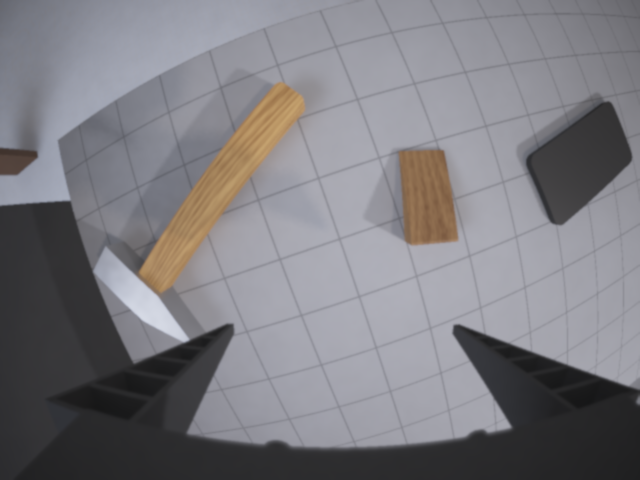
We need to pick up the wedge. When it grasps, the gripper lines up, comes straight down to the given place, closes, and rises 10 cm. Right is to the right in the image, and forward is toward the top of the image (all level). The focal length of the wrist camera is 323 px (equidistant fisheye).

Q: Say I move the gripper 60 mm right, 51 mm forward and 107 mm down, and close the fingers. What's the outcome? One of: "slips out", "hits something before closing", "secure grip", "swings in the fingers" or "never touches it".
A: secure grip

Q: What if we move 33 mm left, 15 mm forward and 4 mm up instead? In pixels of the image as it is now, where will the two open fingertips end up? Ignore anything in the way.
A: (161, 295) and (388, 303)

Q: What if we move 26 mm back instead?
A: (239, 377) and (445, 377)

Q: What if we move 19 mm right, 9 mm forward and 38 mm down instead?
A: (284, 286) and (459, 286)

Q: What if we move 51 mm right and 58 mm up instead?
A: (364, 414) and (616, 370)

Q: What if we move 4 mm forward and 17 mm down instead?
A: (242, 307) and (441, 308)

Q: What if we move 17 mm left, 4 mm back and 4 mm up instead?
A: (198, 338) and (419, 343)

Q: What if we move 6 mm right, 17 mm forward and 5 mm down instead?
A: (247, 289) and (464, 290)

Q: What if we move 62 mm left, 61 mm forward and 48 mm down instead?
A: (156, 194) and (319, 192)
